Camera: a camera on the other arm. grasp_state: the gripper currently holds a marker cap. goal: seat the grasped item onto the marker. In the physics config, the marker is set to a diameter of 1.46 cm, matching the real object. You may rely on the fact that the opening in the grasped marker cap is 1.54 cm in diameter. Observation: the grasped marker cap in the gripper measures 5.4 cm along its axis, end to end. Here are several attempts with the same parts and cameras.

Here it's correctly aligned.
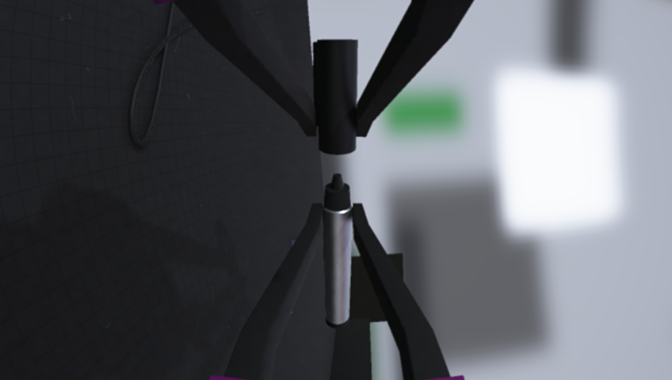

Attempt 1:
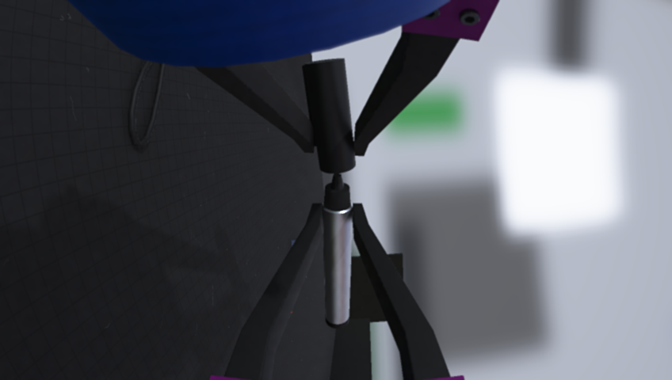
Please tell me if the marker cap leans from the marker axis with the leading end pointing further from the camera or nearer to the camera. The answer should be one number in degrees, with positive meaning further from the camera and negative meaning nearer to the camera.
-1
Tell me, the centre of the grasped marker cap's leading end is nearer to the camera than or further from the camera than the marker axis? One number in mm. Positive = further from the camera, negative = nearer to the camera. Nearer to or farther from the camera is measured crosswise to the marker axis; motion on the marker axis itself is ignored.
-0.1
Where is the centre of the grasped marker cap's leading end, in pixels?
(337, 166)

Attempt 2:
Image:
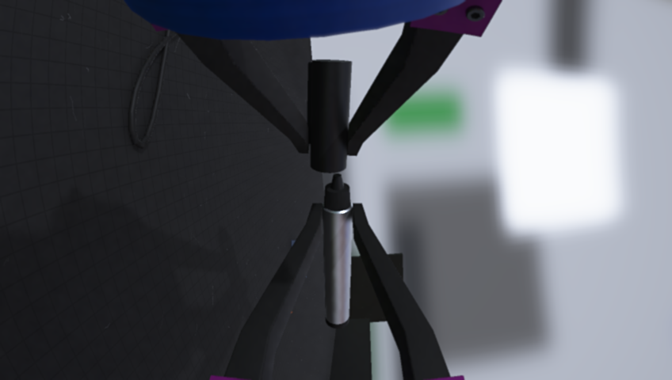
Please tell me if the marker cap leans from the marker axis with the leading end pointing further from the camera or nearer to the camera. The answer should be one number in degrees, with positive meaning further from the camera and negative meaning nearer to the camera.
-1
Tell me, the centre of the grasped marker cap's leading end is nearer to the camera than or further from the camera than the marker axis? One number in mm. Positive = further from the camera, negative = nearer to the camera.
1.2
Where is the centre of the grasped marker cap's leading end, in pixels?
(328, 166)

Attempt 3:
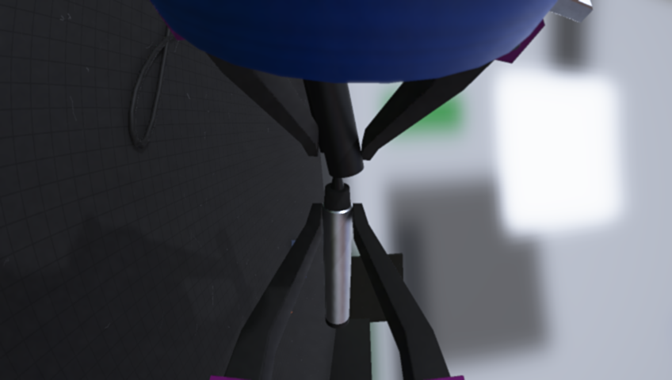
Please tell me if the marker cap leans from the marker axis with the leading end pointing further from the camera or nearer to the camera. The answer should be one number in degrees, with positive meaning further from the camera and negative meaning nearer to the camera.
0
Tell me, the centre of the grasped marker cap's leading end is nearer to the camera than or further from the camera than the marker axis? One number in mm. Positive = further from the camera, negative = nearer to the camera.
1.9
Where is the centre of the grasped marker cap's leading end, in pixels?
(346, 170)

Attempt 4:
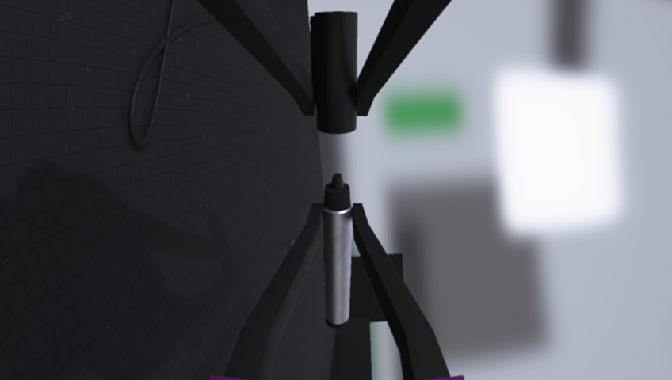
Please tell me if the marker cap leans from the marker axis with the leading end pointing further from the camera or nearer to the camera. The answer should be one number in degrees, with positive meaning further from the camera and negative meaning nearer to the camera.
0
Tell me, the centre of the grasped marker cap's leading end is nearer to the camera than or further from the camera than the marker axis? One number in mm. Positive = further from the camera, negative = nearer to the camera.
-5.6
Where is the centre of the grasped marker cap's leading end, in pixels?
(336, 128)

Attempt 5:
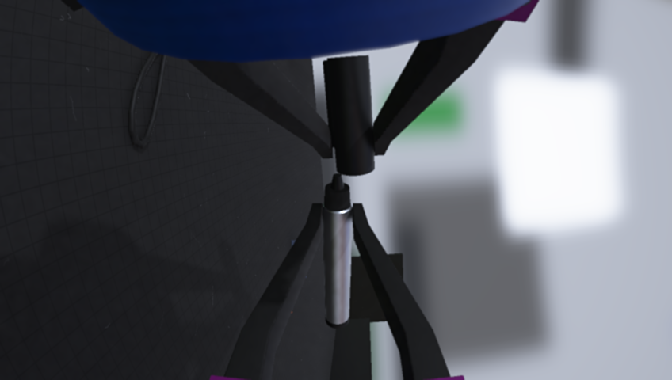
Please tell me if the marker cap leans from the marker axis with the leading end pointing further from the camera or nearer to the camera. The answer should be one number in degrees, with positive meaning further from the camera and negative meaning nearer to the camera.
-3
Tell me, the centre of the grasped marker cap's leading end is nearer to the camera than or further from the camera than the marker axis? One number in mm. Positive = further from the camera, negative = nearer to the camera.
-8.5
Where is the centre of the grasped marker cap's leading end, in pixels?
(355, 169)

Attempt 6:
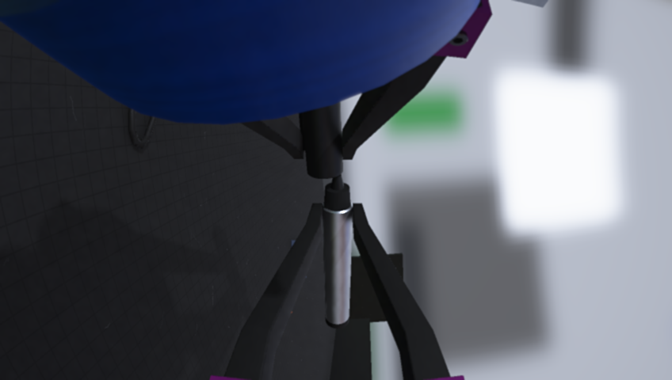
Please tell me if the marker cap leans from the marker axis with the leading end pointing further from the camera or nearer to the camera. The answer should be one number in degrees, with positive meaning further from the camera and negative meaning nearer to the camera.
1
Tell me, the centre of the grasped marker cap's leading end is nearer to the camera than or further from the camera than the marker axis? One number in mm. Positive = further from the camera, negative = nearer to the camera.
0.5
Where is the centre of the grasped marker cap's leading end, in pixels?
(325, 171)

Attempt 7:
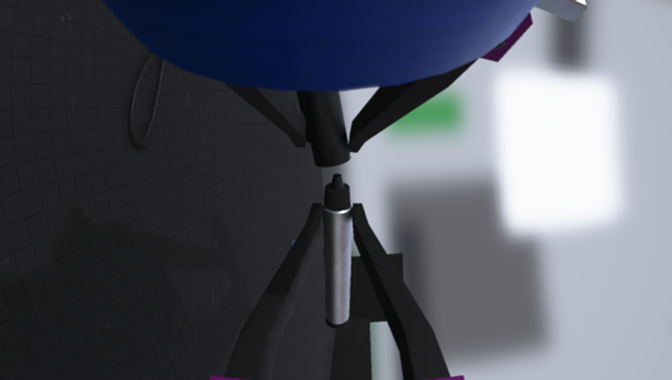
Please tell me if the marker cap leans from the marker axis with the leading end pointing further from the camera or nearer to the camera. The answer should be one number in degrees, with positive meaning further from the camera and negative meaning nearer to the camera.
-5
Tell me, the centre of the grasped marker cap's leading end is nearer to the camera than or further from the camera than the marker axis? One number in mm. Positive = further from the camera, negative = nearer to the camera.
0.7
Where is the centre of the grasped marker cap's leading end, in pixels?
(332, 161)
